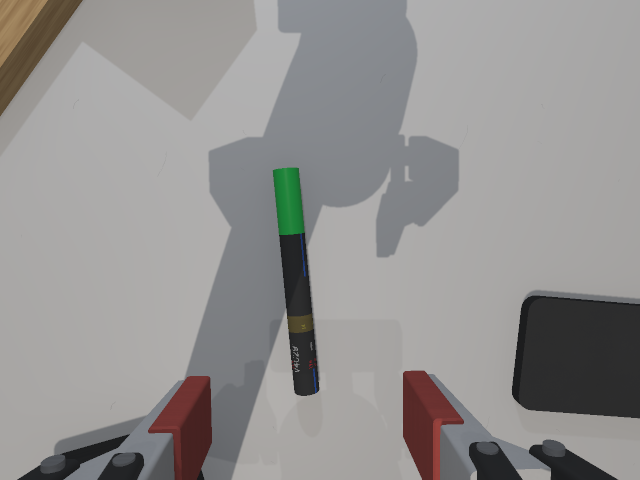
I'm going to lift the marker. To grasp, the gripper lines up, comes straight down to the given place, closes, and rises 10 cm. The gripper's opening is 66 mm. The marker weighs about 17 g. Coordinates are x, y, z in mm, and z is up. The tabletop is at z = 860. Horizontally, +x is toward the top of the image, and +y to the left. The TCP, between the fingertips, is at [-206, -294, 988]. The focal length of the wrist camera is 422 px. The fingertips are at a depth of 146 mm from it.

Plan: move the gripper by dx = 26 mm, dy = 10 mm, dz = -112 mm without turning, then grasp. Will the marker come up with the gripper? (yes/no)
no

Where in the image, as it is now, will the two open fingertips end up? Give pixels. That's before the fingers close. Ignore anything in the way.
[235, 284] and [343, 282]

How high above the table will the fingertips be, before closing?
16 mm

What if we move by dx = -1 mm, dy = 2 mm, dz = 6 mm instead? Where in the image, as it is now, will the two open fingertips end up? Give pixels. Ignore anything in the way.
[199, 423] and [399, 417]

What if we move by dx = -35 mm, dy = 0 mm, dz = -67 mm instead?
[242, 416] and [372, 413]

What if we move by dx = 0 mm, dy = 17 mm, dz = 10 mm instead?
[151, 425] and [358, 419]

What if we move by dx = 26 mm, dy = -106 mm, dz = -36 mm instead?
[475, 309] and [624, 306]

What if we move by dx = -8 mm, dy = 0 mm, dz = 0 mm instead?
[211, 431] and [402, 425]

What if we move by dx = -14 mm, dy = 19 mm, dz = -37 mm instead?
[185, 403] and [338, 399]

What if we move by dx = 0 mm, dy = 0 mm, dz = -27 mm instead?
[226, 379] and [387, 375]

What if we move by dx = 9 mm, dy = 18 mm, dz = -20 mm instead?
[174, 365] and [344, 361]
